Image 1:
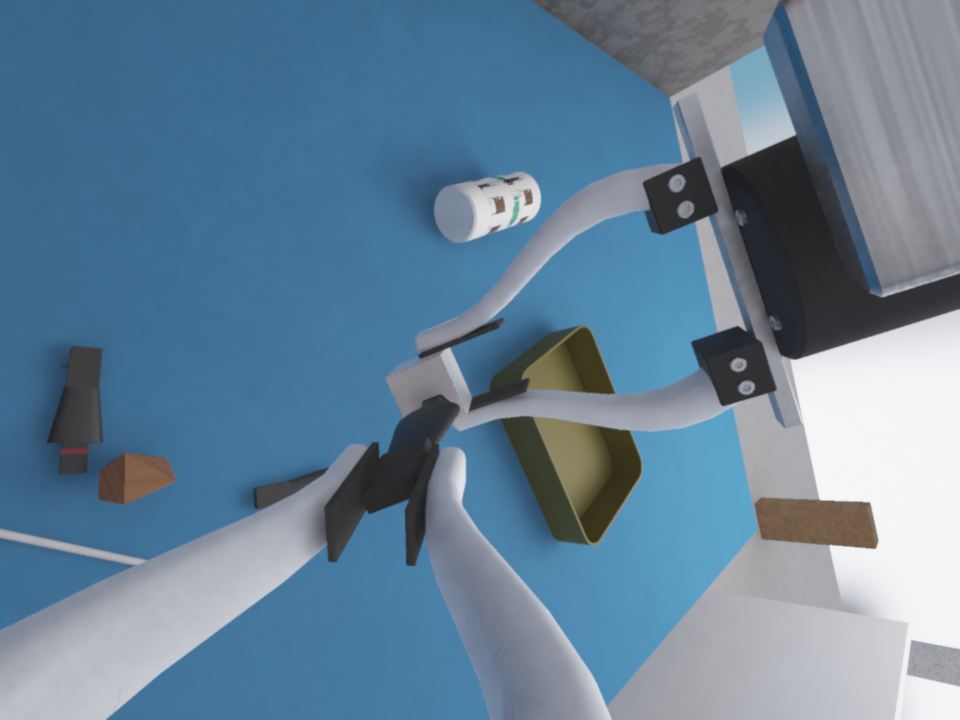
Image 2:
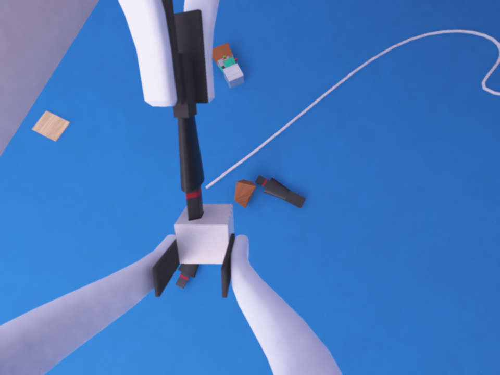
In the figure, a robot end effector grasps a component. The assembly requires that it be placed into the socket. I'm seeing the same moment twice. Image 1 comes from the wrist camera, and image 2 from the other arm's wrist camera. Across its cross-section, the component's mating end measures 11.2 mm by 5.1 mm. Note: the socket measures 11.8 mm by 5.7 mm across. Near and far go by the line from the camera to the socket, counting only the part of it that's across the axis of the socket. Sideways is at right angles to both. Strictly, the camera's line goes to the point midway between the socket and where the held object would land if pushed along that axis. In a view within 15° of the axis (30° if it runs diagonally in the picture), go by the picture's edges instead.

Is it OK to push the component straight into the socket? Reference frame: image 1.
Yes. It's lined up and straight, so guide it straight in.
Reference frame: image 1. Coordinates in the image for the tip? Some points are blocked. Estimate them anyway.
(435, 404)
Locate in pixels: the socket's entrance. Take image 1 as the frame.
(434, 404)
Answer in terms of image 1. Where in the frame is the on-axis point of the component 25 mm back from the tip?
(422, 429)
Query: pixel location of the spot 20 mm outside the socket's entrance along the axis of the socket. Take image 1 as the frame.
(424, 423)
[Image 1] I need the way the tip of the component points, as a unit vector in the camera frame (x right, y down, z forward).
[0.06, -0.21, 0.98]
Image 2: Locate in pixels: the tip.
(196, 214)
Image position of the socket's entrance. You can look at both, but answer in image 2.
(196, 214)
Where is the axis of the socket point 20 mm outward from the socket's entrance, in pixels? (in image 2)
(192, 174)
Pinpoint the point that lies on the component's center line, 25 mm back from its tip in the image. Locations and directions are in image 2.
(191, 163)
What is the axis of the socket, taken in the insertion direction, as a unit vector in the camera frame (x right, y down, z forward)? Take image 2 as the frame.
[0.02, 0.93, 0.35]
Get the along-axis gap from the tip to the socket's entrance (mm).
0.4
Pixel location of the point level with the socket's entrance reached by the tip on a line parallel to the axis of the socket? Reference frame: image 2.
(196, 215)
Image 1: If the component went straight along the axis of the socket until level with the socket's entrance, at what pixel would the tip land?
(435, 404)
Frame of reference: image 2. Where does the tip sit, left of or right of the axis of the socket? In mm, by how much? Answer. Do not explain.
0.1 mm left
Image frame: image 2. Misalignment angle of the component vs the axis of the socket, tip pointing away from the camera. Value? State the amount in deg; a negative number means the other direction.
1
